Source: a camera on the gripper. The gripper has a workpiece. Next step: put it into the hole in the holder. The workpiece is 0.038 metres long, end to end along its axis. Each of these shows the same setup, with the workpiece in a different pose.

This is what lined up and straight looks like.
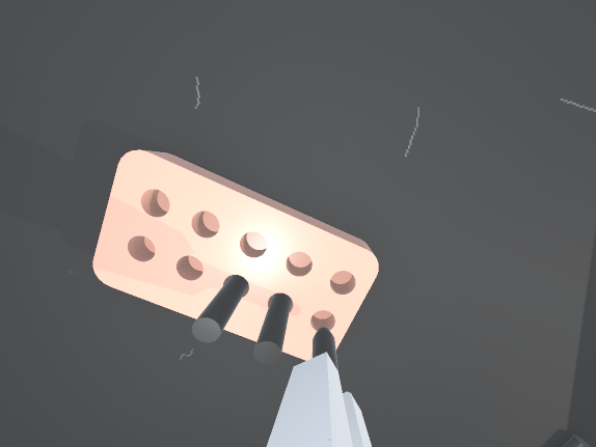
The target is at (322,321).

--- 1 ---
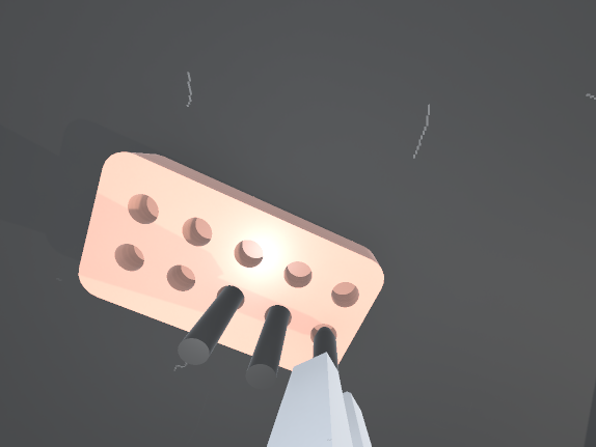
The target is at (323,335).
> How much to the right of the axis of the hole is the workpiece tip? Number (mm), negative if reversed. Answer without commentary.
+0.4
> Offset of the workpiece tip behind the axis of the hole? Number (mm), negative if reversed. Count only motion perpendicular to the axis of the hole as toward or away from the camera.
-1.3
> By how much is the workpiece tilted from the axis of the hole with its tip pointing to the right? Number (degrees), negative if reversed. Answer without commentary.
0
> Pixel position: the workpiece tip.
(324,332)
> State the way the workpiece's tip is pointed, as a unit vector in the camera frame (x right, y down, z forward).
[0.00, -0.27, 0.96]

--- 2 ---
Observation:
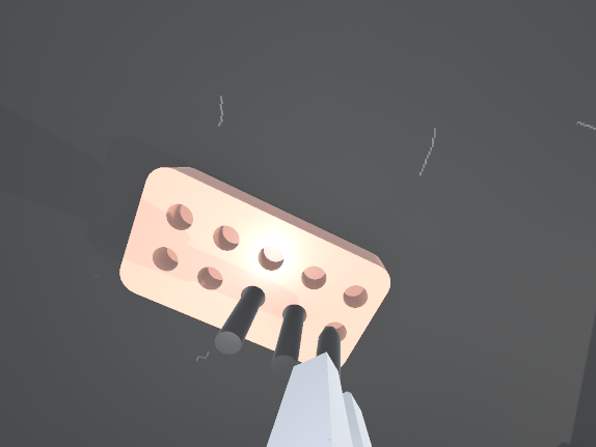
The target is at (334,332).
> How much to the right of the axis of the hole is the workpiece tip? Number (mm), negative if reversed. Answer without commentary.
-1.8
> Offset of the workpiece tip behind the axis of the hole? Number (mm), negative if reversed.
-7.4
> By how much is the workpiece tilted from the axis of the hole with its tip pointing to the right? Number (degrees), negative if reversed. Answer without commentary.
+4
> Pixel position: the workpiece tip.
(330,332)
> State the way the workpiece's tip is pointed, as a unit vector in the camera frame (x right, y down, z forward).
[0.08, -0.28, 0.96]
